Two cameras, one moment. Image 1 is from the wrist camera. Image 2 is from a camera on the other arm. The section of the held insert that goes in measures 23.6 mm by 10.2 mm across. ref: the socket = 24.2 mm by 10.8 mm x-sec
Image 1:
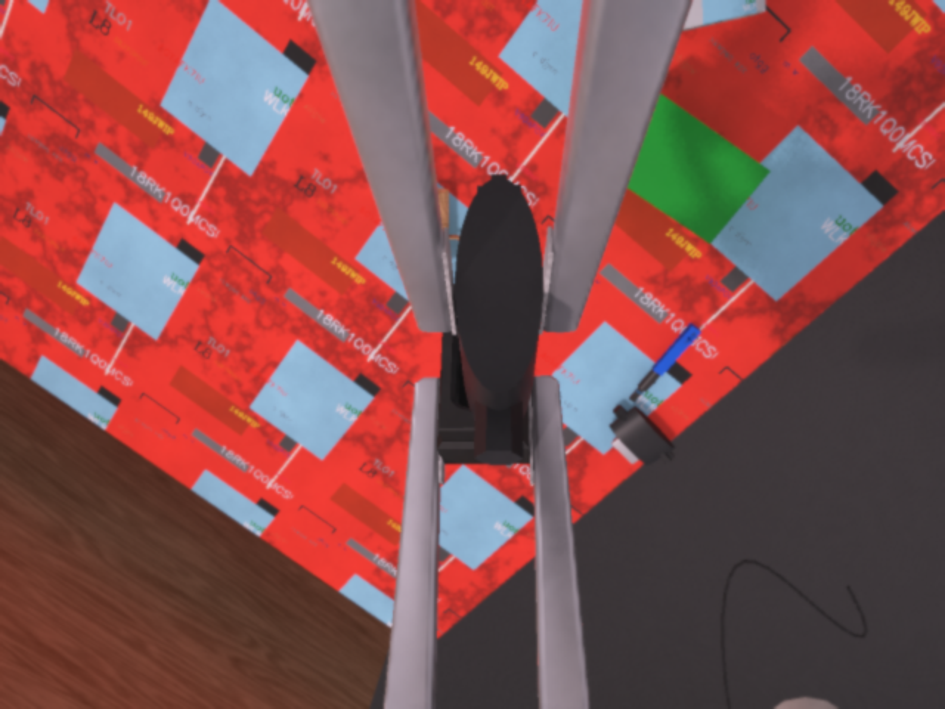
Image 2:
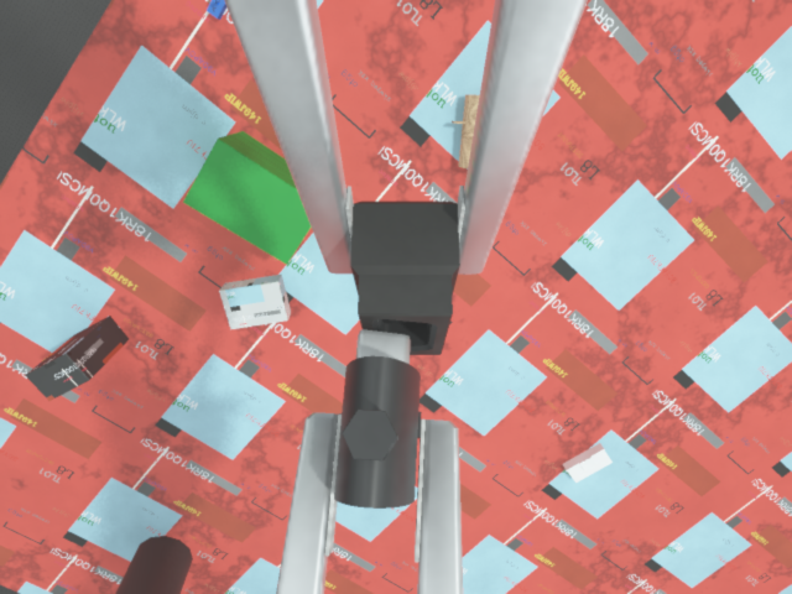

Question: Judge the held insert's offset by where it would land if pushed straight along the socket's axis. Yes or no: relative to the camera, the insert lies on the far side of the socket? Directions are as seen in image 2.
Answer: Yes
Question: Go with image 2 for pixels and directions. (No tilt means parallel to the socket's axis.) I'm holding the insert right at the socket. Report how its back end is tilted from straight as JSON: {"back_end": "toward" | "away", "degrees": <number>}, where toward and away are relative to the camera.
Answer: {"back_end": "away", "degrees": 2.9}
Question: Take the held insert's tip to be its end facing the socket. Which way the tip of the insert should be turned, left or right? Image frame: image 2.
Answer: It should be turned to the left.
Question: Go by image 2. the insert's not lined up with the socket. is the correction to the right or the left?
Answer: to the right
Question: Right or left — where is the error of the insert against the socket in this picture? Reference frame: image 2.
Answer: Left
